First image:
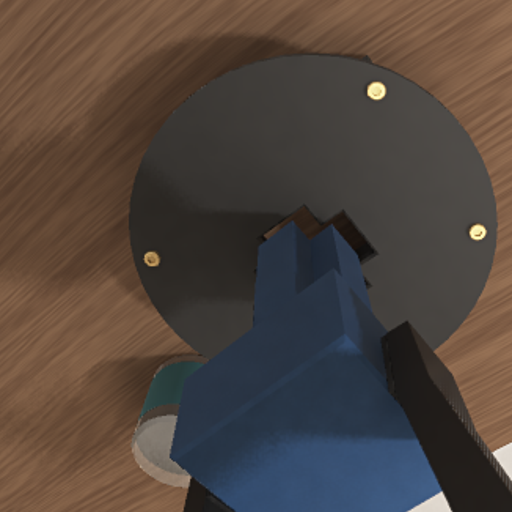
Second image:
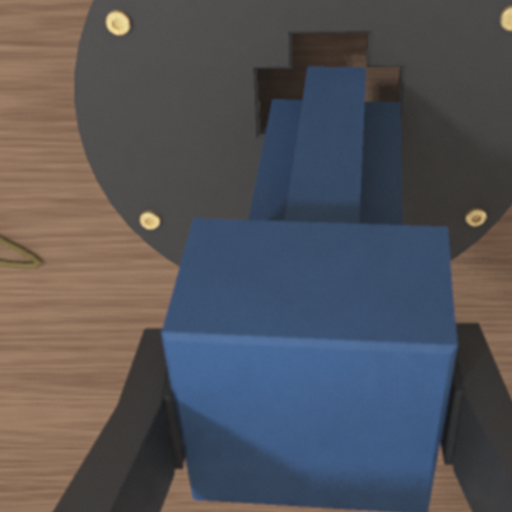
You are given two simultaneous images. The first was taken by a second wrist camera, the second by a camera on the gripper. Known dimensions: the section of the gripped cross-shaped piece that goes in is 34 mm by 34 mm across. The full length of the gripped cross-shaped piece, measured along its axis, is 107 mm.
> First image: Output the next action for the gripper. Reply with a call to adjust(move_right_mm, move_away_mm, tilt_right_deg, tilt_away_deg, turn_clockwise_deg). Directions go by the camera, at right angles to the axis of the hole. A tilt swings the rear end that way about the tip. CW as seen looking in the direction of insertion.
adjust(3.1, 1.0, -4, 3, 1)
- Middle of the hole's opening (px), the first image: (315, 262)
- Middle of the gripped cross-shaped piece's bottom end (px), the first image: (306, 268)
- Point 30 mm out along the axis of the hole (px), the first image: (313, 304)
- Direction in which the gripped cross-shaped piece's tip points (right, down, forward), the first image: [-0.03, -0.57, 0.82]
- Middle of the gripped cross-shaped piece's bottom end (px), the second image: (335, 126)
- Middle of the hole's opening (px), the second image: (328, 103)
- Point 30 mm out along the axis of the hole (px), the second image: (333, 163)
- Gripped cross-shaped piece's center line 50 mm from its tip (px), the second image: (325, 240)
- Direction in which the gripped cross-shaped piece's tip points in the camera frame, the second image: [0.09, -0.71, 0.70]
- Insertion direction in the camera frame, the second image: [0.00, -0.71, 0.71]
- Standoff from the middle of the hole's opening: 7 mm
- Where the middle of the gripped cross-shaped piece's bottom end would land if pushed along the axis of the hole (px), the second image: (334, 112)
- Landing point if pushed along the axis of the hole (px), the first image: (307, 259)
